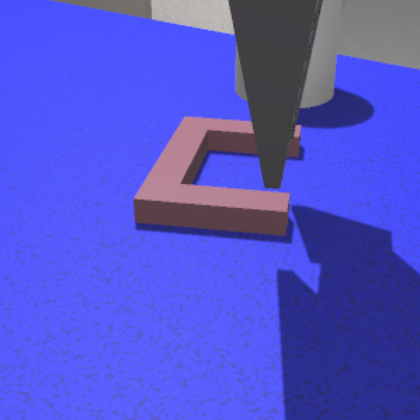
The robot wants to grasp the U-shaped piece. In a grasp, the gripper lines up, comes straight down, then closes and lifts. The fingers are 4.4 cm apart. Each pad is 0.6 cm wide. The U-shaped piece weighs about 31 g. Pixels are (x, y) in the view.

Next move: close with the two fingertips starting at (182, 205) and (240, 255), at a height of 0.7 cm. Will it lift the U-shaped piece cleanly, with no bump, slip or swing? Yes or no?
No
